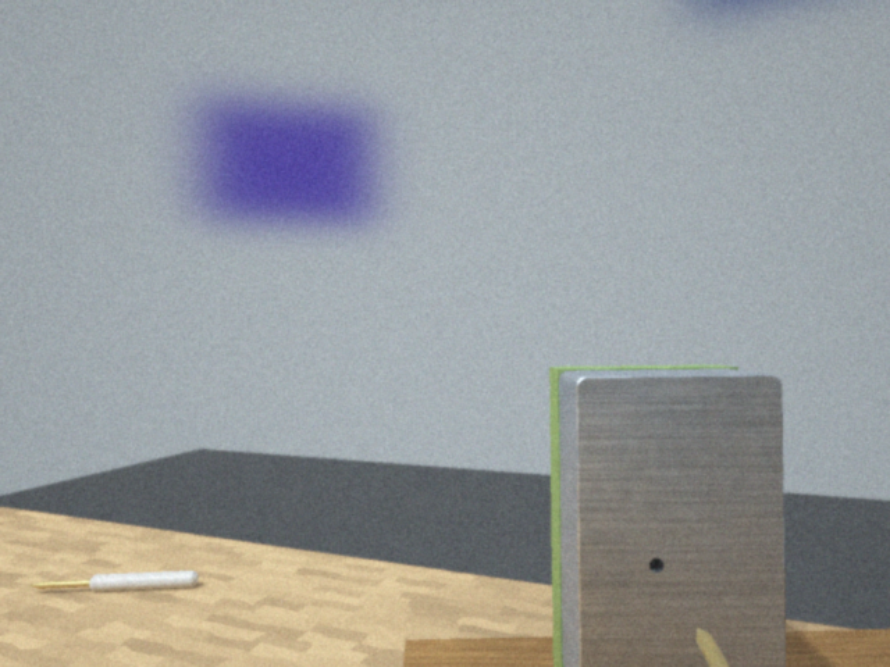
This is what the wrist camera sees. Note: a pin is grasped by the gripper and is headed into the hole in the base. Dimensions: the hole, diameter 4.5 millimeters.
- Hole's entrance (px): (656, 565)
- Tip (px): (698, 628)
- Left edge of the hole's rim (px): (649, 565)
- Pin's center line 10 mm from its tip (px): (709, 648)
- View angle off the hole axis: 26.3°
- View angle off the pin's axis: 26.9°
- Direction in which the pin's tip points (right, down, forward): [0.14, 0.01, 0.99]
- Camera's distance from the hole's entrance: 20.8 cm
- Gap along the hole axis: 31 mm
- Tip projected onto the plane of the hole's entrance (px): (657, 579)
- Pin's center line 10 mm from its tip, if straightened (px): (715, 649)
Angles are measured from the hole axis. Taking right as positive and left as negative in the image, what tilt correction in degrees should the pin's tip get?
-7.5°
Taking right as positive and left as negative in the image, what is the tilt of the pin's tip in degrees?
7.5°
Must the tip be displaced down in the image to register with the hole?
No
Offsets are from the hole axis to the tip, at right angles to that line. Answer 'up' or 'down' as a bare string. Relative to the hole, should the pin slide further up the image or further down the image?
up
